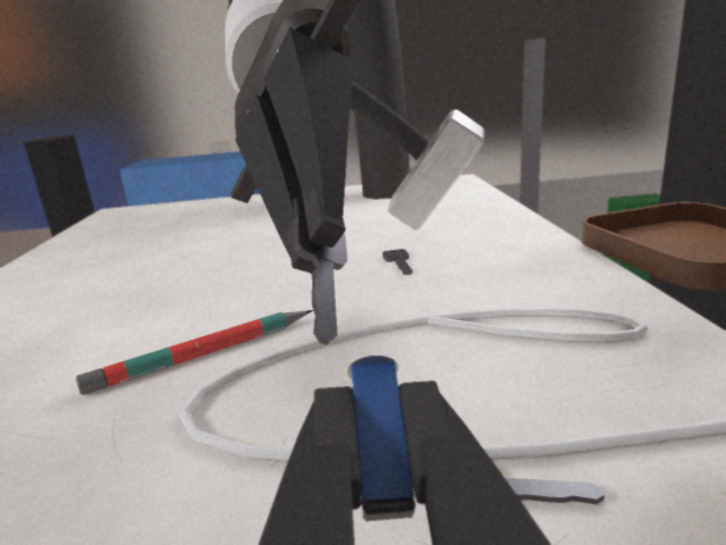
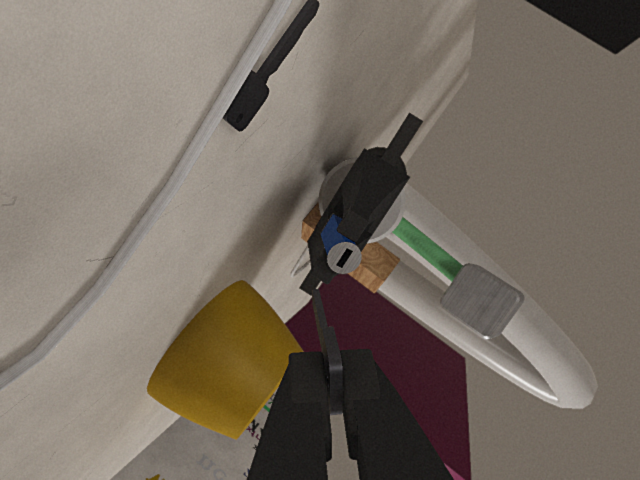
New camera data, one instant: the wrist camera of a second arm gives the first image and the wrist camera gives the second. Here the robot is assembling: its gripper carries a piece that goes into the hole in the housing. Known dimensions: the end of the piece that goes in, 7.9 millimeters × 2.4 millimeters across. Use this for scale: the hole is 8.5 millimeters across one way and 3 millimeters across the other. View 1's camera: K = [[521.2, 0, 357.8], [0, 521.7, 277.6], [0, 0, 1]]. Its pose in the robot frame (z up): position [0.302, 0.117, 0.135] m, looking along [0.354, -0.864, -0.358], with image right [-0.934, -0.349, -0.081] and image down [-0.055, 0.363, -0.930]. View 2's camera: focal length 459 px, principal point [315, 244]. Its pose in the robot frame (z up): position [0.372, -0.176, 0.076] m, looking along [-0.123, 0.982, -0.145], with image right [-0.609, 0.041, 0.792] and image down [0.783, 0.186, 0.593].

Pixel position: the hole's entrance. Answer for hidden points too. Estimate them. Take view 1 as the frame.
[373, 370]
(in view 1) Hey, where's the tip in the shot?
[324, 342]
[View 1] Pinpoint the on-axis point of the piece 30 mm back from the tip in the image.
[321, 269]
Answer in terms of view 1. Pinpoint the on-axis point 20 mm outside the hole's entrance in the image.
[366, 311]
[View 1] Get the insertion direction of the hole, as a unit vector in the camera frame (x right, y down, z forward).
[0.08, 0.73, -0.67]
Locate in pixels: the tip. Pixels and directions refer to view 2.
[315, 294]
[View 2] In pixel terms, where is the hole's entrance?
[344, 258]
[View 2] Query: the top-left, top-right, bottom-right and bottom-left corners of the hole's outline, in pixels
[346, 247], [353, 251], [342, 268], [335, 265]
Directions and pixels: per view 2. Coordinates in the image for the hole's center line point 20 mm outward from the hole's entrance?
[353, 281]
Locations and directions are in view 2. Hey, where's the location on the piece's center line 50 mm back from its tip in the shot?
[334, 385]
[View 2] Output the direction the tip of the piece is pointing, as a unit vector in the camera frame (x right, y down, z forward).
[-0.11, -0.39, 0.92]
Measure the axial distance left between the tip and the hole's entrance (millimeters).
16.0 mm
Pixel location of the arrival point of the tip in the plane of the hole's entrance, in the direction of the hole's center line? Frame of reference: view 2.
[310, 275]
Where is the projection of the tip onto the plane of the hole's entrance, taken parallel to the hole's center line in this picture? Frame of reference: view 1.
[326, 389]
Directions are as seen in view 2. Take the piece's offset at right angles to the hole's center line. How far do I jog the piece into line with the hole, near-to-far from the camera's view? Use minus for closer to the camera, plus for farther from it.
-2.9 mm
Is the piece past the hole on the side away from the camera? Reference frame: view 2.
Yes
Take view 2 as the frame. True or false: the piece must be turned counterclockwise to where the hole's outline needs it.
False
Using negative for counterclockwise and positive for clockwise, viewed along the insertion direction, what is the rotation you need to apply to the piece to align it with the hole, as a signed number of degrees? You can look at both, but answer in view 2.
+32°
